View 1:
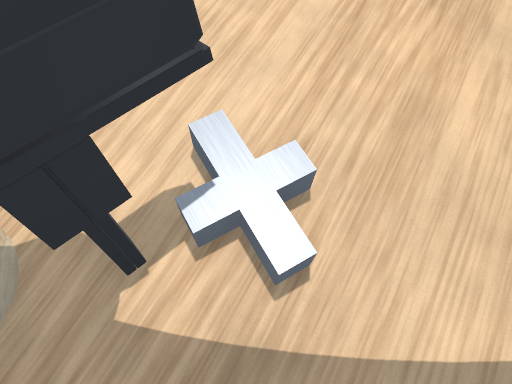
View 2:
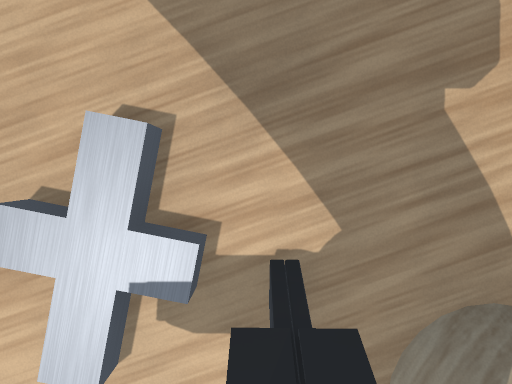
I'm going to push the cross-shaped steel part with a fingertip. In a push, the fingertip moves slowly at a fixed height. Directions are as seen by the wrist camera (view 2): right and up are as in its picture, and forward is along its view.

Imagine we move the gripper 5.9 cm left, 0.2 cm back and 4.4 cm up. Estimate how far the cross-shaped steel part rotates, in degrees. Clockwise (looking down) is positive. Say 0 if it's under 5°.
-43
